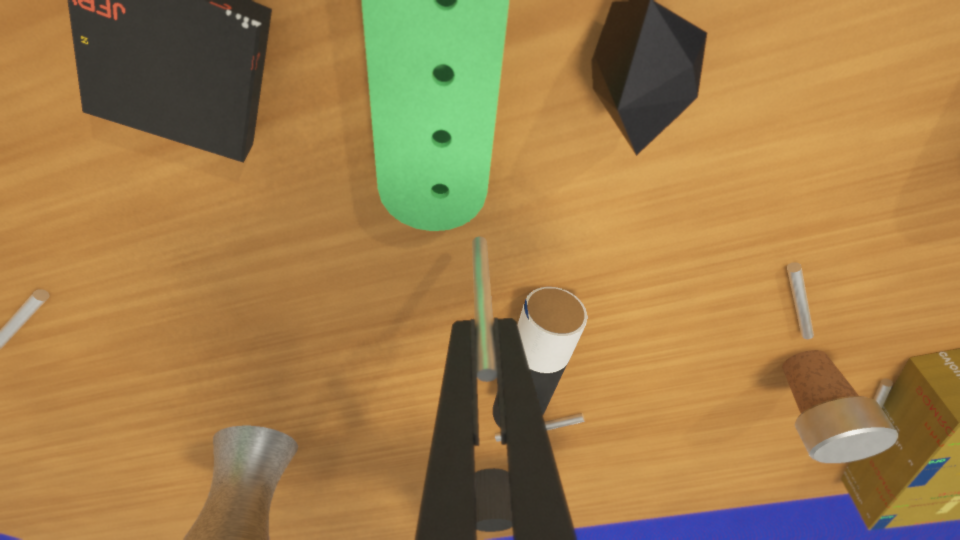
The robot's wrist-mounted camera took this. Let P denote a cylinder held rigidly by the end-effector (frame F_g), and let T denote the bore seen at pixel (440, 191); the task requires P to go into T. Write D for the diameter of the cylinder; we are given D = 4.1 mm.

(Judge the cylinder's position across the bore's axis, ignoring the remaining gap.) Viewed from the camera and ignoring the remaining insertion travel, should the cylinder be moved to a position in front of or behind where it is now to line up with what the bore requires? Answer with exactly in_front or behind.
in_front

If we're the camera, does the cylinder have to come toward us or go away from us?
toward us

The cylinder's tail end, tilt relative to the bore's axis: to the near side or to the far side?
Near side

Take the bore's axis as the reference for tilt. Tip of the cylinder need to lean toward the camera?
Yes

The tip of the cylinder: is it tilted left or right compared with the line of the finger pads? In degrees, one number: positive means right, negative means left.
0
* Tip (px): [479, 242]
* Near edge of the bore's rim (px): [439, 183]
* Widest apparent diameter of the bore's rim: 19 px
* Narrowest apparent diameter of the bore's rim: 15 px
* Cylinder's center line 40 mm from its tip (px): [486, 356]
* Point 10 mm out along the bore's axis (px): [439, 217]
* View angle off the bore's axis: 37°
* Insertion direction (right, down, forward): [-0.04, -0.72, 0.69]
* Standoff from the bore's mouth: 0 mm
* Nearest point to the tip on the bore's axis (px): [440, 192]
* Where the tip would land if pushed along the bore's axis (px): [479, 241]
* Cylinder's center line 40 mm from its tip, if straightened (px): [485, 371]
